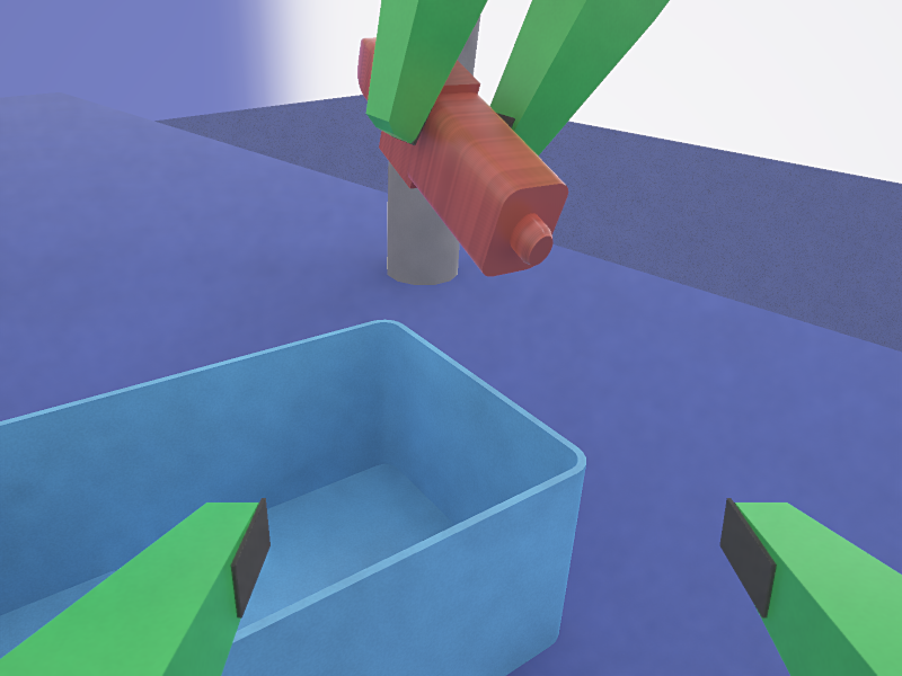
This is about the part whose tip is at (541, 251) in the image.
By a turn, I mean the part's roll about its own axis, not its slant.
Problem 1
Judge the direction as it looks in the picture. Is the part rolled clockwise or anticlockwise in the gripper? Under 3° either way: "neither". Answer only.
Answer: Anticlockwise

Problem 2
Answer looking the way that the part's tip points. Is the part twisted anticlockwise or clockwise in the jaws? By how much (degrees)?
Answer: Clockwise, 29.3°
